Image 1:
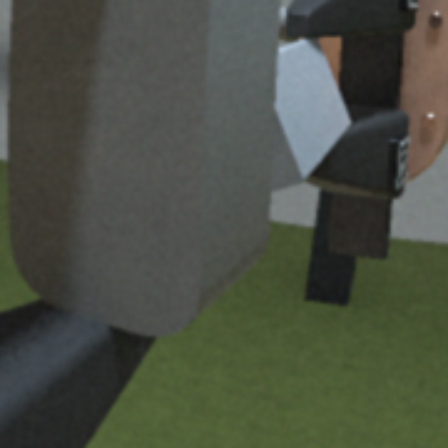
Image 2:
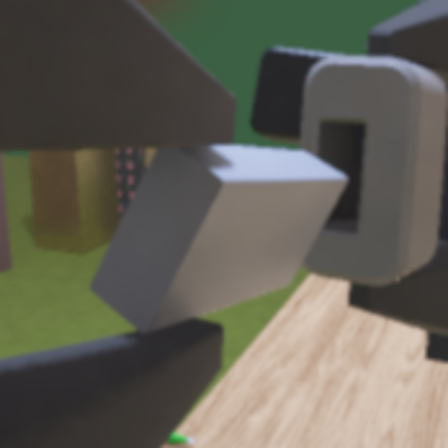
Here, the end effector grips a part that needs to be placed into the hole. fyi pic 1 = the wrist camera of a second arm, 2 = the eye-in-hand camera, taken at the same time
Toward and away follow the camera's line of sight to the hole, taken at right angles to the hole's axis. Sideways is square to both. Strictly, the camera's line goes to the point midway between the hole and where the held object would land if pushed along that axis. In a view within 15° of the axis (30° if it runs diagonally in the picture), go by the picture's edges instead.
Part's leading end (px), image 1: [254, 130]
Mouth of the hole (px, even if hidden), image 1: [212, 117]
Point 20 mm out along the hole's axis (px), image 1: [260, 98]
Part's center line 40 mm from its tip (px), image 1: [306, 92]
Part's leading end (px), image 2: [295, 219]
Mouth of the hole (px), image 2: [336, 176]
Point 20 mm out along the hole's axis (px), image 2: [297, 180]
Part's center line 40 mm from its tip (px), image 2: [185, 234]
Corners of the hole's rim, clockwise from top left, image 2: [318, 119], [364, 123], [355, 234], [309, 228]
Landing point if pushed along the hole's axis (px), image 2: [345, 208]
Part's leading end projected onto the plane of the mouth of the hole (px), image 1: [194, 159]
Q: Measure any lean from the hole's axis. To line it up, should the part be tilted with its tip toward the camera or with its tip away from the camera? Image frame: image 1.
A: Tilt it 2° with its tip away from the camera.
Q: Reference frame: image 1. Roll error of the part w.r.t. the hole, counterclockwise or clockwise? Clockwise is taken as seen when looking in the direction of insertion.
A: Clockwise
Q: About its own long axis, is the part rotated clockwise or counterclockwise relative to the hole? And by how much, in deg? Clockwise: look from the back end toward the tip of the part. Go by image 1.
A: Clockwise, 24°
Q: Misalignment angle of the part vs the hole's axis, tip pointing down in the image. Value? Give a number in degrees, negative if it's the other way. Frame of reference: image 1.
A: 4
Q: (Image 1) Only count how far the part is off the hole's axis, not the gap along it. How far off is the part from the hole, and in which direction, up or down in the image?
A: 4.8 mm down
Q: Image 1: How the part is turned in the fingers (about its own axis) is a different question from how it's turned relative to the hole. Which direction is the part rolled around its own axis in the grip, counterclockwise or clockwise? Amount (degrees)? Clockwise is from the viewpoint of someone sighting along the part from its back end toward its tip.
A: Clockwise, 25°
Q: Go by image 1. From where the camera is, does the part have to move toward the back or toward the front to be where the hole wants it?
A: front
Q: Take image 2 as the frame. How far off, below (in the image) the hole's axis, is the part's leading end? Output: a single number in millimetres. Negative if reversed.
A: 7.4
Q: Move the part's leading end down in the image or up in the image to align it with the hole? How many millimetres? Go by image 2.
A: Up, 7.4 mm
